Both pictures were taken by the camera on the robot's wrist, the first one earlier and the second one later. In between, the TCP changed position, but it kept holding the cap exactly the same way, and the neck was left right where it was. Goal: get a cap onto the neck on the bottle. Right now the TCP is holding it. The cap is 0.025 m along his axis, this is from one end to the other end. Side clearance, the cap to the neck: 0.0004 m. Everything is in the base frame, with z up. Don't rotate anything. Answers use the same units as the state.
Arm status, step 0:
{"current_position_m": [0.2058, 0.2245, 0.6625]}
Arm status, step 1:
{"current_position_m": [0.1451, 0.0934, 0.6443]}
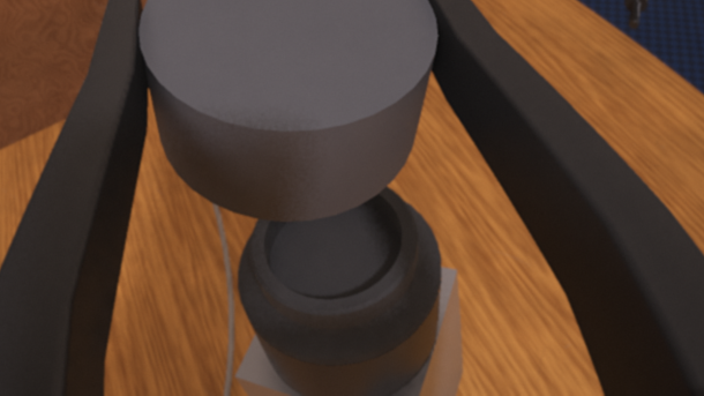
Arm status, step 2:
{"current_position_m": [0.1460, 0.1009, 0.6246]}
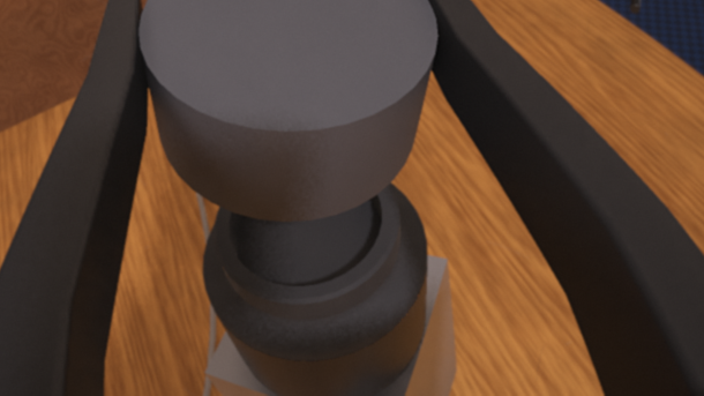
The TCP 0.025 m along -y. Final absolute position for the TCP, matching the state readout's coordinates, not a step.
[0.1460, 0.0759, 0.6246]
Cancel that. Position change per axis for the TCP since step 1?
[0.0009, 0.0075, -0.0197]
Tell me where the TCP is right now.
[0.1460, 0.1009, 0.6246]
